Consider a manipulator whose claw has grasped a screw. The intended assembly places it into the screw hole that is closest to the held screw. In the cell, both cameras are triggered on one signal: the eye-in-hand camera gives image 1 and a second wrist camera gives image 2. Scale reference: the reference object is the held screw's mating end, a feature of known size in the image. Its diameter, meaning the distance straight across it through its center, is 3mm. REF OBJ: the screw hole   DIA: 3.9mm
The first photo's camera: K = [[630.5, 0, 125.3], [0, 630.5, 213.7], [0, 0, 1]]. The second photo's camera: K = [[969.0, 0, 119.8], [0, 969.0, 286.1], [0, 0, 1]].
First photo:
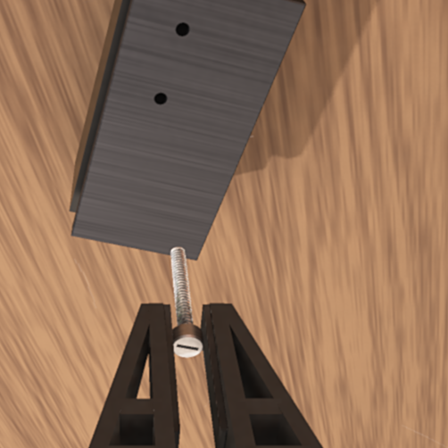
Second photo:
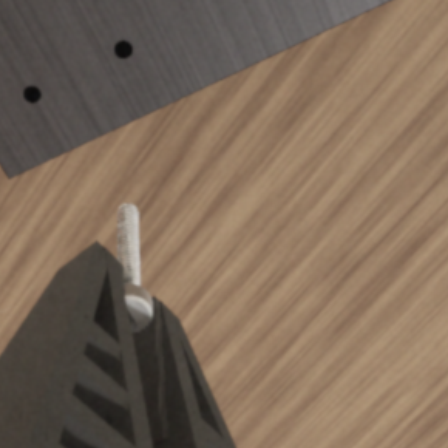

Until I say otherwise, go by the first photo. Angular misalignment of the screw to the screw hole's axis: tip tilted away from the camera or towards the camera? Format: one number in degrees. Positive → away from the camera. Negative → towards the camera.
0
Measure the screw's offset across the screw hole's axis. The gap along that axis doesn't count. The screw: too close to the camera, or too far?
Too far
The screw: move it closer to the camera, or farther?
Closer
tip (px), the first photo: (177, 251)
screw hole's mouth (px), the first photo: (160, 98)
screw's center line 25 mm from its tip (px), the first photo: (187, 345)
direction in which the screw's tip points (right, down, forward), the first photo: [0.00, -0.60, 0.80]
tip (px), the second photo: (127, 211)
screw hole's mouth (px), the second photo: (123, 49)
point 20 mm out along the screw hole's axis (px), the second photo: (123, 88)
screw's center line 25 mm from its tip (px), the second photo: (129, 314)
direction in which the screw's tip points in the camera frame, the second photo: [0.00, -0.56, 0.83]
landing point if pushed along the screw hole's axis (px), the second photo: (125, 44)
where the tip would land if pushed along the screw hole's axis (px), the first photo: (162, 101)
